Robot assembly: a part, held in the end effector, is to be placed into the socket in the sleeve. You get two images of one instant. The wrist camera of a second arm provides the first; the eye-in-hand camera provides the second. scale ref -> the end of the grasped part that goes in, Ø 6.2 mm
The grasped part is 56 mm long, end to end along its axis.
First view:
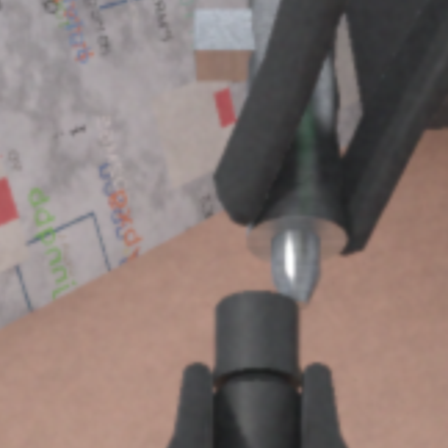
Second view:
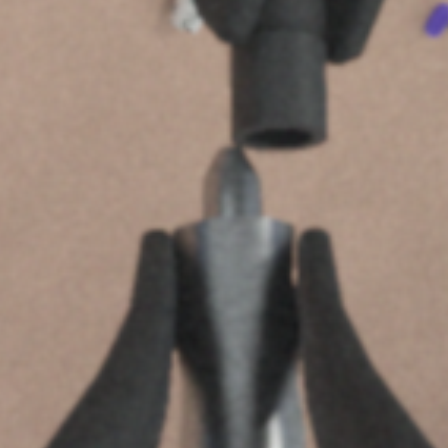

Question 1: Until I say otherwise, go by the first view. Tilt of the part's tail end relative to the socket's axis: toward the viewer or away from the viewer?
Toward
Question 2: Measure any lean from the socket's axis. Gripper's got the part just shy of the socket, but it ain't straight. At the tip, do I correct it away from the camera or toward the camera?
Toward
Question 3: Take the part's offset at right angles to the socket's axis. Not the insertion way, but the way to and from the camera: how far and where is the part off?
1.7 mm too far from the camera
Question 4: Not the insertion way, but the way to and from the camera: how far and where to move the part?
1.7 mm closer to the camera
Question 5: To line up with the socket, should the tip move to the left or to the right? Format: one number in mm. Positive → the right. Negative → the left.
-4.9
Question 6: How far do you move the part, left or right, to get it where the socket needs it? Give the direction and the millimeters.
4.9 mm left
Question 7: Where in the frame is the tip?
(297, 306)
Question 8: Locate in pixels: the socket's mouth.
(257, 310)
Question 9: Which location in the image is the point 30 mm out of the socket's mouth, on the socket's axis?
(257, 107)
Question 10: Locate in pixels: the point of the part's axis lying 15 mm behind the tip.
(294, 199)
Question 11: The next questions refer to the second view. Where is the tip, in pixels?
(230, 149)
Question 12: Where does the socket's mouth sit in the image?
(279, 138)
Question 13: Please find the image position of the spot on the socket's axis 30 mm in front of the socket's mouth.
(284, 428)
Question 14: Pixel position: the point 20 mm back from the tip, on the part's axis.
(237, 341)
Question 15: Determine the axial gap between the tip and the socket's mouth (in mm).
1.4
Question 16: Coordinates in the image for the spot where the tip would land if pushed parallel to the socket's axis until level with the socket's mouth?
(229, 136)
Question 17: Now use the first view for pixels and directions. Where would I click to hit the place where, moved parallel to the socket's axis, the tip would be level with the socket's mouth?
(298, 316)
